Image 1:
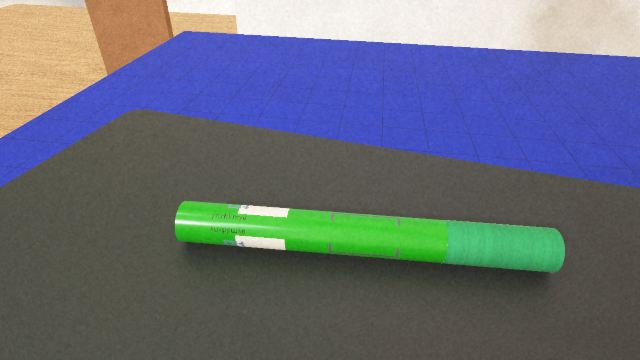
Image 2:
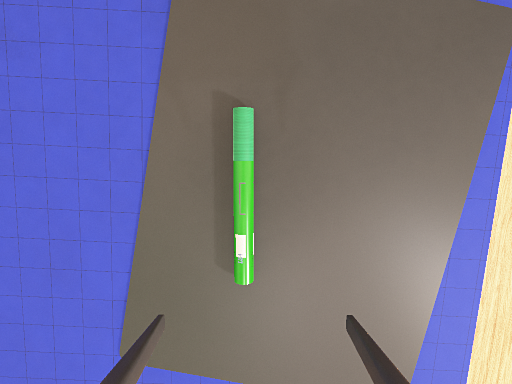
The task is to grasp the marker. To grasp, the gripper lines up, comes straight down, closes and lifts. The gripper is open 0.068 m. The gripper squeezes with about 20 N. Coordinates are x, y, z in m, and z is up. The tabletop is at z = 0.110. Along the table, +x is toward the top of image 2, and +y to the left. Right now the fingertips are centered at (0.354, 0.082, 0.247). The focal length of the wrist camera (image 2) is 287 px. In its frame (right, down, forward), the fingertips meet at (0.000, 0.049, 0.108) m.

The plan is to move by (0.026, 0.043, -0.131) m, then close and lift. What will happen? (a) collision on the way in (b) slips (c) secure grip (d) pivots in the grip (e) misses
a

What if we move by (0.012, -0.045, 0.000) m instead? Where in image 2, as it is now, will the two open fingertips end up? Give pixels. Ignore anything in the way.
(285, 290) and (469, 290)

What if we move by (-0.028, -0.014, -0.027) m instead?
(213, 343) and (354, 344)

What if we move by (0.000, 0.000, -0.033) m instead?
(186, 282) and (325, 282)

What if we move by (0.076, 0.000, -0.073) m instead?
(198, 130) and (313, 130)

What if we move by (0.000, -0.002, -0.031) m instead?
(189, 283) and (330, 284)

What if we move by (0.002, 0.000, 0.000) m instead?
(164, 317) and (346, 317)

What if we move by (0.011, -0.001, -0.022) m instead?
(181, 269) and (333, 270)
